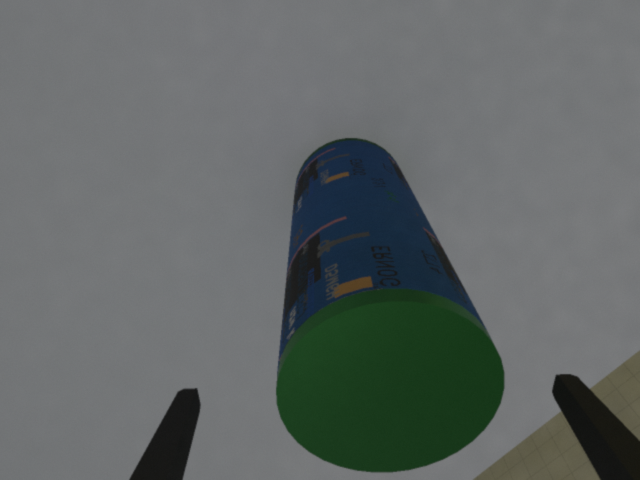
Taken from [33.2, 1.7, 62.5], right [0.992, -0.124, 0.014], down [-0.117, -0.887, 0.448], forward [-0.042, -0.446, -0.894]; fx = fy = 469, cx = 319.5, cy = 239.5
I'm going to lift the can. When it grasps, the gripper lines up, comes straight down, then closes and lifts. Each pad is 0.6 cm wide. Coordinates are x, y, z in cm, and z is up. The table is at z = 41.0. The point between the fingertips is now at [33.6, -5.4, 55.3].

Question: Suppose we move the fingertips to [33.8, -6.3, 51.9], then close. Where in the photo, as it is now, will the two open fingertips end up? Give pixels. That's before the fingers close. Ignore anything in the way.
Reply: [239, 328] and [501, 318]

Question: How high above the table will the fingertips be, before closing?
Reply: 10.9 cm

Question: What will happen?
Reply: It's held firmly, and lifts cleanly.

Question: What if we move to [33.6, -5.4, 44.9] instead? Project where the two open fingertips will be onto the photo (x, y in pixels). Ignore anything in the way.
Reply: [254, 205] and [435, 197]

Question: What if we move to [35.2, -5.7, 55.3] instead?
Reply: [277, 401] and [632, 388]

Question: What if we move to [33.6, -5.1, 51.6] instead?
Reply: [225, 286] and [493, 276]

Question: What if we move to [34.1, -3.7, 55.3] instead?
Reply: [203, 323] and [591, 308]
